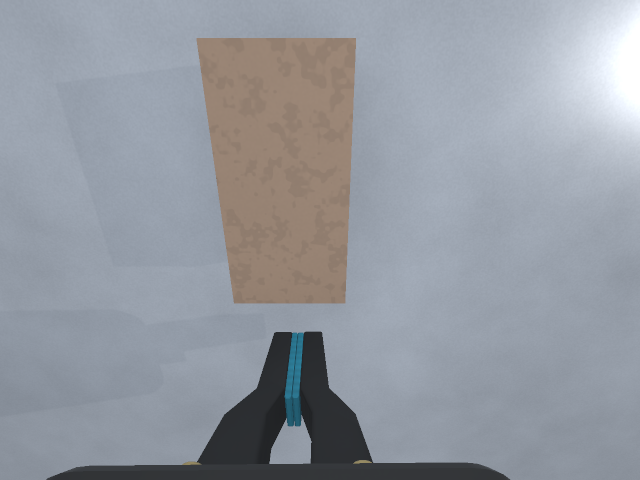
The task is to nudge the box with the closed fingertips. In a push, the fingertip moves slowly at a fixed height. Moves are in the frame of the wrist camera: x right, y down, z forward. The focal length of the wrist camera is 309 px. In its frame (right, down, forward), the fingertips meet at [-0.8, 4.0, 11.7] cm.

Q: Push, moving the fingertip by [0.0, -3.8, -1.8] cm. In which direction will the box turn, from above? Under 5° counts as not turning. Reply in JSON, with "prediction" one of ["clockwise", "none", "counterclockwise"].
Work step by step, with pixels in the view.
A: The push goes from [298, 345] to [294, 245].
In the view, it goes mostly up.
The center of mass is at [290, 176].
The push's line passes through the center of mass.
Pushing up, through the center of mass, slides it with almost no turn.
Answer: {"prediction": "none"}
